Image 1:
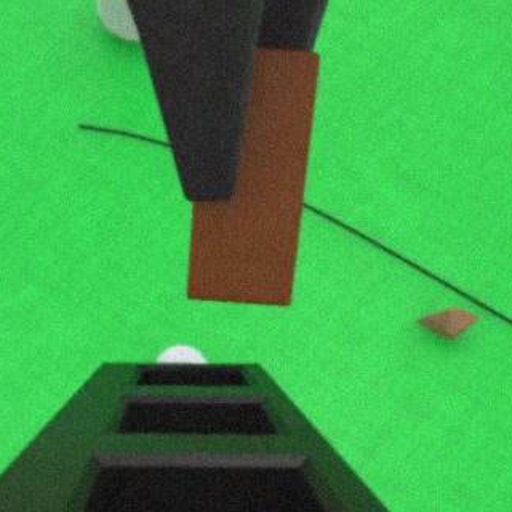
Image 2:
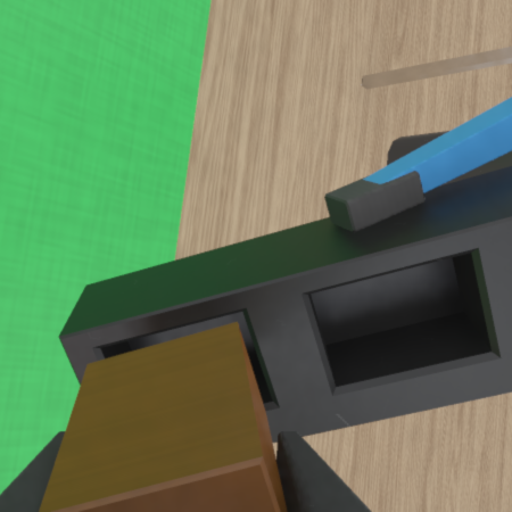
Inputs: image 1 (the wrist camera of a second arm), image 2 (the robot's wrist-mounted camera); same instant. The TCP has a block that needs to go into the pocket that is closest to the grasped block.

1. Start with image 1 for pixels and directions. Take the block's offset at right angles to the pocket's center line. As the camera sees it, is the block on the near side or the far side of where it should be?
the near side
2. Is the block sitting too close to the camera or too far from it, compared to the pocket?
Too close
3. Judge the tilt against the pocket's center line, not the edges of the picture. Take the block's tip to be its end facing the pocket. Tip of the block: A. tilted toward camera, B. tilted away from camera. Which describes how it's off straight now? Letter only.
B
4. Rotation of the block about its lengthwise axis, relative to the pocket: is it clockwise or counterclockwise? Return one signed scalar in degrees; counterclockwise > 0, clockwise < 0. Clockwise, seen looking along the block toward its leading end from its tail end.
-1
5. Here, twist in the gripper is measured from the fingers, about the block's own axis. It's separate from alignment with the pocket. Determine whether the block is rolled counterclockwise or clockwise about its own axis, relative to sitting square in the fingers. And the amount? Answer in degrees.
counterclockwise, 17 deg
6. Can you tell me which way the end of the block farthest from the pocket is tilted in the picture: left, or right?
Right
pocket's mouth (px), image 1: (192, 374)
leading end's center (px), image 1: (235, 293)
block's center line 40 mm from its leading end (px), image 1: (252, 110)
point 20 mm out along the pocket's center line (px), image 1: (193, 292)
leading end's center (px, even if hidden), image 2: (177, 387)
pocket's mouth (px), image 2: (186, 377)
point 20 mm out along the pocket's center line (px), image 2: (179, 426)
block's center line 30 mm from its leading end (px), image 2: (174, 471)
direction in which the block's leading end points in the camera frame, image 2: [0.02, -0.26, 0.96]
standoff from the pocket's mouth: 19.9 mm
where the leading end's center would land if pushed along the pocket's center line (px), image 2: (185, 342)
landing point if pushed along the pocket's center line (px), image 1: (232, 376)
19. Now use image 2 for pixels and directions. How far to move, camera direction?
10.3 mm away from the camera.
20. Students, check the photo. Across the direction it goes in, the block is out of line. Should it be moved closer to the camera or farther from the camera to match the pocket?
Farther
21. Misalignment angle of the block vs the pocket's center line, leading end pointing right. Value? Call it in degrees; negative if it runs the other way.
-4
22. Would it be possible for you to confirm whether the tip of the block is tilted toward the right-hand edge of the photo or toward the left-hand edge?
It is tilted toward the left-hand edge.
